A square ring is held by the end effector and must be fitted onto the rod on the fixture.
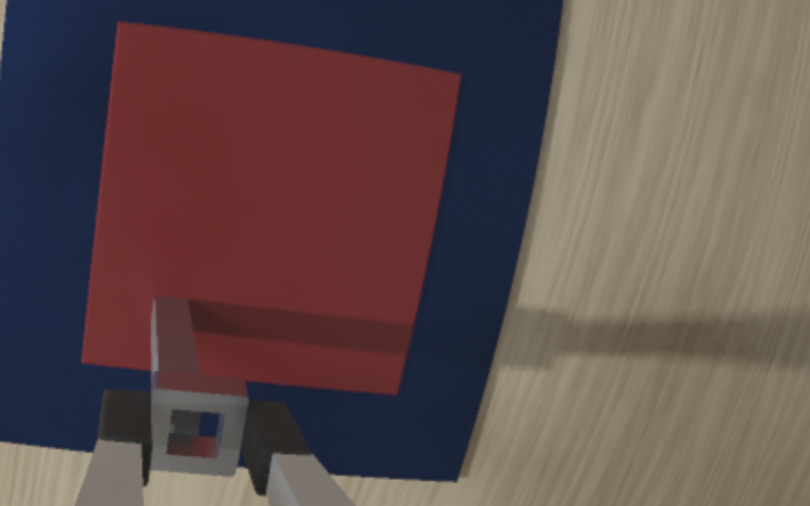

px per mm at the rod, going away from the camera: 5.3
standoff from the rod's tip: 3.6 mm
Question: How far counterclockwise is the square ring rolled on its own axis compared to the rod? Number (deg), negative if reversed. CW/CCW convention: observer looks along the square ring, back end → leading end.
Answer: 1
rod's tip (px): [178, 413]
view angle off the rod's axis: 26 deg
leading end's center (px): [194, 413]
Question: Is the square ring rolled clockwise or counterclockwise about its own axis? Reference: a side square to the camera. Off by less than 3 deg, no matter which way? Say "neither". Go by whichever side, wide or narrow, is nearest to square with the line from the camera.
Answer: clockwise
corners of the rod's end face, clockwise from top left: [159, 391], [204, 395], [197, 435], [153, 431]
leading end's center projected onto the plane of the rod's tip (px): [192, 404]
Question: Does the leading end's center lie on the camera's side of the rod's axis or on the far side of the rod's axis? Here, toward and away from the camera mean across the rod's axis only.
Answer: camera's side
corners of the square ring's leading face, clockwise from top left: [153, 369], [245, 377], [232, 455], [144, 448]
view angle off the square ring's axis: 29 deg
